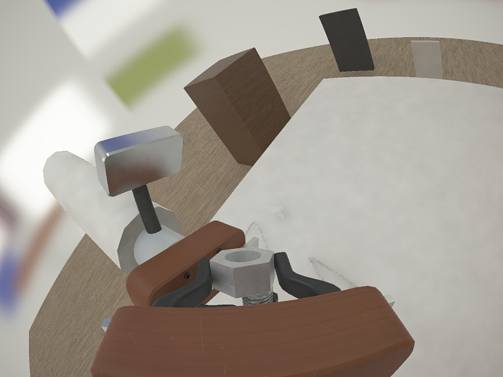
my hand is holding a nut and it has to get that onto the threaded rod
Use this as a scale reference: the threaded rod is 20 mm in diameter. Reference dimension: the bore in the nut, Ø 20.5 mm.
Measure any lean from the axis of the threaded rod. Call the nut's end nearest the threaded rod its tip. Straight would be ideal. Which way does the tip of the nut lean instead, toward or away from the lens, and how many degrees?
Toward the lens, 19°

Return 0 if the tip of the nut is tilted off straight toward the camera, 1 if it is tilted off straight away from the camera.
0

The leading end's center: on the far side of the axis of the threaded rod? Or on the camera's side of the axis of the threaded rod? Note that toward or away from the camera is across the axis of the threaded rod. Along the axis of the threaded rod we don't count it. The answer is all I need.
camera's side

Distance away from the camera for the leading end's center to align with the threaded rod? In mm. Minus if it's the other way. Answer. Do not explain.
+5

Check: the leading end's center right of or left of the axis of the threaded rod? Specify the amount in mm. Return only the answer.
7 mm left

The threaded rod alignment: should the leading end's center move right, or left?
right

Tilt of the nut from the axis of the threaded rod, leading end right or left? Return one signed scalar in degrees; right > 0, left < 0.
0

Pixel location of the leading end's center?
(245, 283)

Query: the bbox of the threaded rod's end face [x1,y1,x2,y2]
[242, 277, 271, 297]

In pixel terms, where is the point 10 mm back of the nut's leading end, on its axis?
(243, 267)

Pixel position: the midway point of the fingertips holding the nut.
(243, 261)

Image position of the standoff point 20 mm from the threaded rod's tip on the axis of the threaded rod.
(255, 261)

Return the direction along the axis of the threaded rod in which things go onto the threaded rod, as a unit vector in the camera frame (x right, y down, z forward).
[0.05, 0.94, 0.34]

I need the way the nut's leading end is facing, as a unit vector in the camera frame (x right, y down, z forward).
[0.06, 1.00, 0.02]

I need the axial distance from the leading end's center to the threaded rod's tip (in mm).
8

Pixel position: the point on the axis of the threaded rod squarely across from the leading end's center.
(256, 277)

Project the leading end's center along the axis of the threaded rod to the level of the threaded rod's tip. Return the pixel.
(245, 293)

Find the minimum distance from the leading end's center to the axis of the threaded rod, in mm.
8
